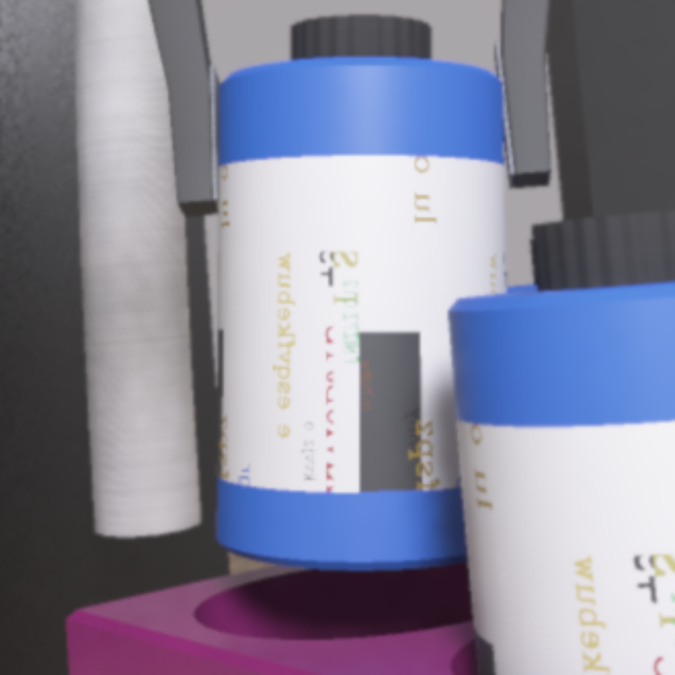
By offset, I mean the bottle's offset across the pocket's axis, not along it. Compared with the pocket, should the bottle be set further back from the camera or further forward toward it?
Further forward
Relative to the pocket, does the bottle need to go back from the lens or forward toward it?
Forward toward the lens, 6 mm.
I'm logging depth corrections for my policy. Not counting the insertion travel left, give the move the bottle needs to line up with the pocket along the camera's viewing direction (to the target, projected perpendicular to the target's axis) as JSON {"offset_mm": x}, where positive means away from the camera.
{"offset_mm": -6}
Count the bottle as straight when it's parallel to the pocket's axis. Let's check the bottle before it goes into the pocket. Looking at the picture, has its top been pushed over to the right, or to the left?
Right
